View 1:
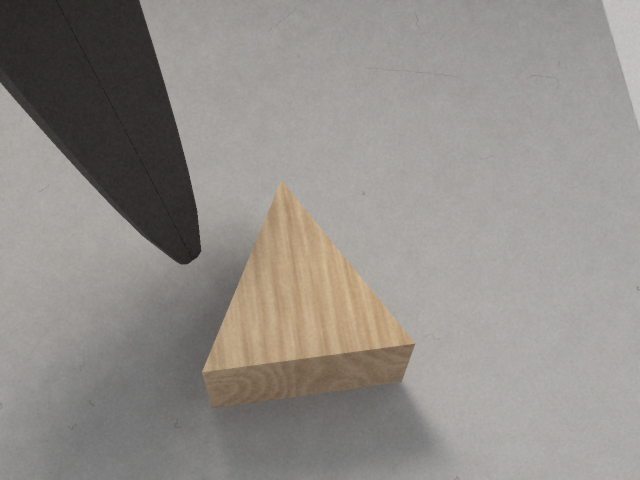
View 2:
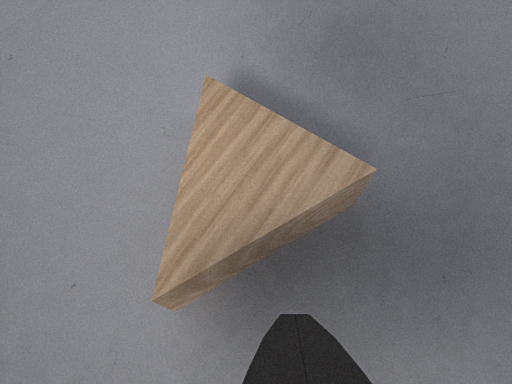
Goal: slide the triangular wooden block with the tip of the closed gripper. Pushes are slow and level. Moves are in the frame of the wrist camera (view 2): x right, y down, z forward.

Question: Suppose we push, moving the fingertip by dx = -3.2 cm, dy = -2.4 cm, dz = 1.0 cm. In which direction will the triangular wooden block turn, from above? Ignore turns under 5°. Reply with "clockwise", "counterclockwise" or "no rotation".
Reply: clockwise

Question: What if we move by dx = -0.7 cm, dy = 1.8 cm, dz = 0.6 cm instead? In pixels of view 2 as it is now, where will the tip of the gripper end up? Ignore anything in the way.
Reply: (272, 368)

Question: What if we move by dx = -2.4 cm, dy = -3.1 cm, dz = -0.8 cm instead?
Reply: (216, 225)

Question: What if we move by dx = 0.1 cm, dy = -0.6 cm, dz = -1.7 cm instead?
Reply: (304, 315)

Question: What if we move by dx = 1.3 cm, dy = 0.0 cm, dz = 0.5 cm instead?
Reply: (331, 314)
